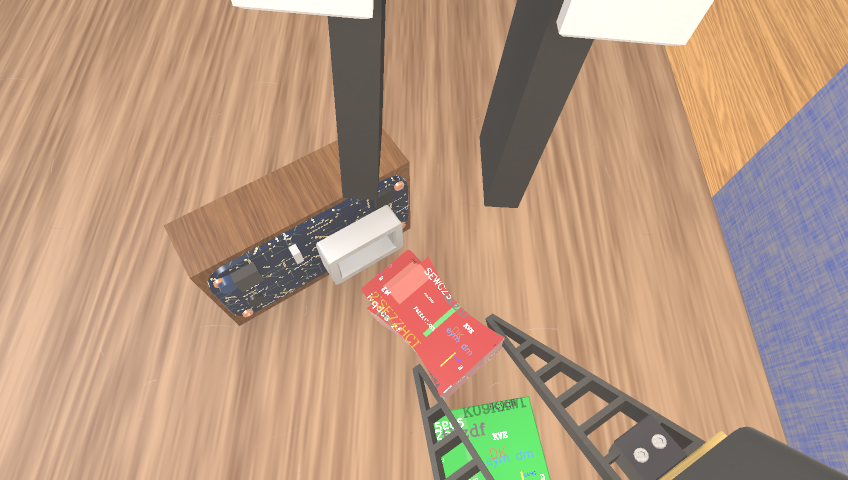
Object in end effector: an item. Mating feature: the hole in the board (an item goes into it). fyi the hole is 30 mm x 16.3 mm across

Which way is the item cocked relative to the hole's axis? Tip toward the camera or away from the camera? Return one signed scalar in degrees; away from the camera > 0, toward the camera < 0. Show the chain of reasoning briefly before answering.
If it were straight, the item would be seen about 69° from end-on
It's seen about 70° from end-on
Its rear end leans 70 - 69 = 1° away from the camera, so its tip points toward the camera
Answer: -1

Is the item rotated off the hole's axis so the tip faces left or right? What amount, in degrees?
7° left

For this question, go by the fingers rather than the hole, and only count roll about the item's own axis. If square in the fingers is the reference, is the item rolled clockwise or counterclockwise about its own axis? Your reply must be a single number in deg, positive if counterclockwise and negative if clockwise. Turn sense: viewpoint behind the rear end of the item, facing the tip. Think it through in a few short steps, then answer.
Across its tip, its midline runs from [364, 292] to [409, 254]
Square in the fingers, that would run from [364, 292] to [409, 254]
So it's rolled about 0°
Answer: 0

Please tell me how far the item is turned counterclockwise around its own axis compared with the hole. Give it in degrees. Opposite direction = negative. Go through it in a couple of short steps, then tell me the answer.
Across its tip, its midline runs from [364, 292] to [409, 254]
Matched to the hole, that would run from [363, 291] to [409, 256]
So it's rolled about 9° counterclockwise
Answer: 9

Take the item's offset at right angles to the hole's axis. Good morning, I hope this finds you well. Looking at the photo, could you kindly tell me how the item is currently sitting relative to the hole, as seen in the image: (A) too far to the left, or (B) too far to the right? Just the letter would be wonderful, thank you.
B

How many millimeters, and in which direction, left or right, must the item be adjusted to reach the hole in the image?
2.4 mm, left
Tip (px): [387, 273]
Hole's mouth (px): [368, 255]
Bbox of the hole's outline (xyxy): [338, 232, 395, 277]
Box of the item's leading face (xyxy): [361, 249, 411, 296]
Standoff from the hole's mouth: 13.6 mm
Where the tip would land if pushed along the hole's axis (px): [372, 251]
